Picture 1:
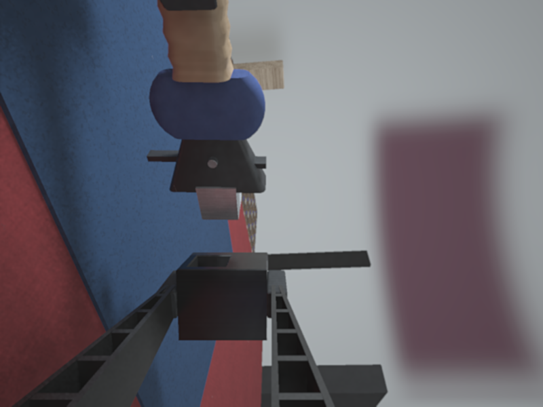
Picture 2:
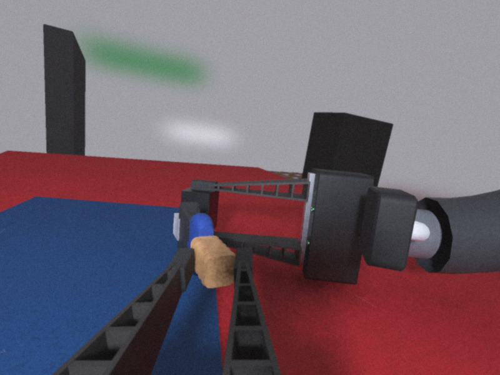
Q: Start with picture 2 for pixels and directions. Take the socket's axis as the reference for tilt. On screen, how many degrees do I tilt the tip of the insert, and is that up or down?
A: 2°, down
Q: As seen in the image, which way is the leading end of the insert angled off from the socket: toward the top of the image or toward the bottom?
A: top
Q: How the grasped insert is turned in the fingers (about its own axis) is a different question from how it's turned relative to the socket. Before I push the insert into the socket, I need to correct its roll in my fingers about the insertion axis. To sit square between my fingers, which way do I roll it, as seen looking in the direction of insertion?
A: Counterclockwise
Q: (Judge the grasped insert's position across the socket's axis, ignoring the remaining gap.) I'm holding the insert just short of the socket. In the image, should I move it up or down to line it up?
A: down
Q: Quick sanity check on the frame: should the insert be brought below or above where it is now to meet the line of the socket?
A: Below
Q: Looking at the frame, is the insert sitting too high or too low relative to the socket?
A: Too high
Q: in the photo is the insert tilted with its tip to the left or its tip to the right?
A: left
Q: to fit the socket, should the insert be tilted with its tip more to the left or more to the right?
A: right
